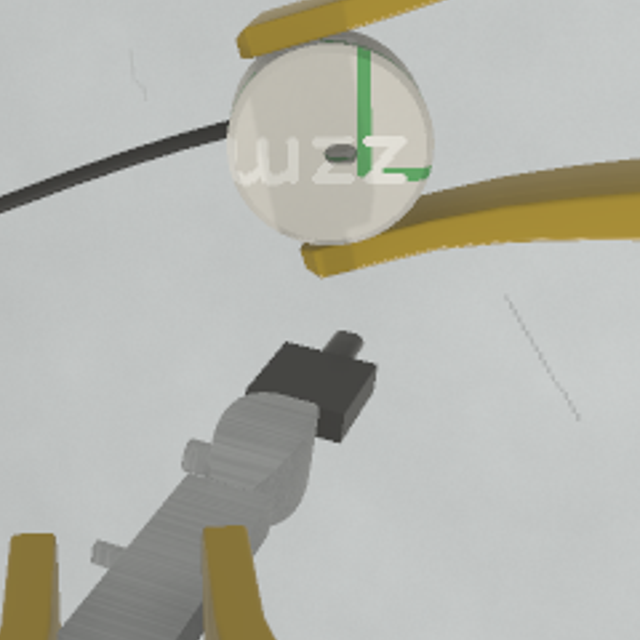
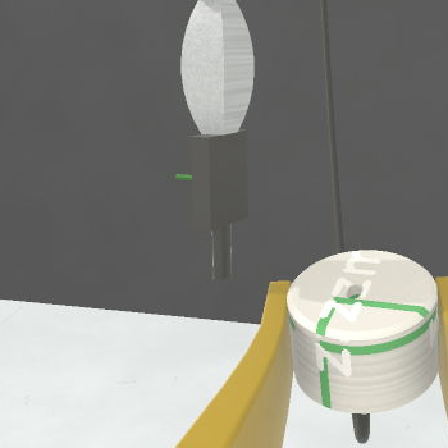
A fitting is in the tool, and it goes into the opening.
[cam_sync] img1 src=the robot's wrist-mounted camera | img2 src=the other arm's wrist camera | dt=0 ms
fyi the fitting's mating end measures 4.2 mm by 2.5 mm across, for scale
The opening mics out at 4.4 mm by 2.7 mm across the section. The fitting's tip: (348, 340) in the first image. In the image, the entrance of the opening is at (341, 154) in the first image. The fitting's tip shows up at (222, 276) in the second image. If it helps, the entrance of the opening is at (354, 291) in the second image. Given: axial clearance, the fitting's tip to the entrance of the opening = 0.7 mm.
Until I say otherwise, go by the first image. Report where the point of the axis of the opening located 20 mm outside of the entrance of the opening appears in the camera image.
(346, 190)
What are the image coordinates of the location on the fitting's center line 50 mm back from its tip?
(231, 498)
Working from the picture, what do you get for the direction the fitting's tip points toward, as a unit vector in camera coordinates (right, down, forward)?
[0.36, -0.22, 0.91]
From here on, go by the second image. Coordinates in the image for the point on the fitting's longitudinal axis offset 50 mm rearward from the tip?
(217, 5)
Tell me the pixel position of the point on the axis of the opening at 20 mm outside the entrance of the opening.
(347, 190)
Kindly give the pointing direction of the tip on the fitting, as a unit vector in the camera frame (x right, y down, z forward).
[0.01, 1.00, 0.05]
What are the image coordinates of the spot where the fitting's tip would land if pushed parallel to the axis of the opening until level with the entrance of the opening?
(222, 279)
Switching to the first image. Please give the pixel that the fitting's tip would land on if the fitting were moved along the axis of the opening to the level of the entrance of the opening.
(348, 338)
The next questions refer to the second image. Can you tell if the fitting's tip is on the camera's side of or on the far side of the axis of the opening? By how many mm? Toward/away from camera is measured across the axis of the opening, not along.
far side, 9.3 mm
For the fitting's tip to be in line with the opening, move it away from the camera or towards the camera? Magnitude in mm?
towards, 9.3 mm
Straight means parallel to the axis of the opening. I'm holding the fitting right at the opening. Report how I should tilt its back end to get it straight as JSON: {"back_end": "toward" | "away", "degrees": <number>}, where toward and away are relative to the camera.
{"back_end": "toward", "degrees": 16}
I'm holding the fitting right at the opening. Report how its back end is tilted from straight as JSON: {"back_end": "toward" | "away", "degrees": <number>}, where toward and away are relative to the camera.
{"back_end": "away", "degrees": 16}
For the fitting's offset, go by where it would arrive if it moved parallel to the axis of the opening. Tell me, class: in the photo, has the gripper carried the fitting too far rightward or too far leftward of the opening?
It has carried it too far leftward.
